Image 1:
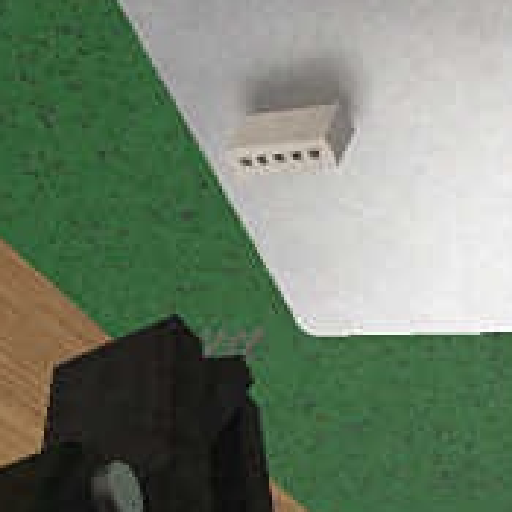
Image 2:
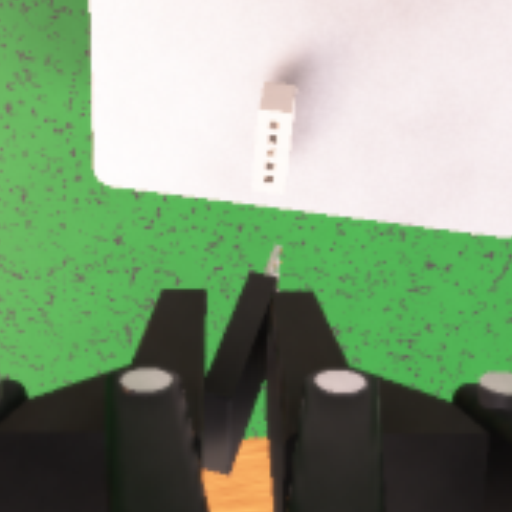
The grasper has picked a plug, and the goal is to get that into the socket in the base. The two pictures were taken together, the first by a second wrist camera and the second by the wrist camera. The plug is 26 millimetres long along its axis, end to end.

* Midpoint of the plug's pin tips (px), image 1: [224, 331]
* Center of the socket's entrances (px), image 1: [280, 158]
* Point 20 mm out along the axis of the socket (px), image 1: [224, 266]
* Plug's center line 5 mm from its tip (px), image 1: [204, 358]
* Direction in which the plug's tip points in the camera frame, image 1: [0.45, -0.65, 0.62]
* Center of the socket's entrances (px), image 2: [271, 153]
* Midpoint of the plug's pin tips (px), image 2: [276, 275]
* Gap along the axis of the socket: 27.1 mm
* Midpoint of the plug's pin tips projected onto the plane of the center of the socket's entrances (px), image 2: [296, 149]
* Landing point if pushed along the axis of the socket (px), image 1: [299, 179]

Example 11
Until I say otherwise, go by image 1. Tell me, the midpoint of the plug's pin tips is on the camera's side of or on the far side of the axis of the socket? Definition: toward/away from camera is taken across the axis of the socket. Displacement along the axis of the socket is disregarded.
Far side

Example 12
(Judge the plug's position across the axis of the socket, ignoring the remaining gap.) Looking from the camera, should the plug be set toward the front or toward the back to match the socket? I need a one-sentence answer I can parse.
It should be set toward the front.

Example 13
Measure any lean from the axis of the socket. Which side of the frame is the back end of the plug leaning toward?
Left

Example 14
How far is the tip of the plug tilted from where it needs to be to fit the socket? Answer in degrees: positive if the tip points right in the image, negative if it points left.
+8°

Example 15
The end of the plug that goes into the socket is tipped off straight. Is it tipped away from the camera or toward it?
away

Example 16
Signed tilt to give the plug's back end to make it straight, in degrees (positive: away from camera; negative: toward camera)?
+5°

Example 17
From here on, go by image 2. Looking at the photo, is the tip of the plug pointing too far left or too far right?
It's pointing too far right.

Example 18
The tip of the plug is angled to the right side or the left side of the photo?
It is angled to the right side.
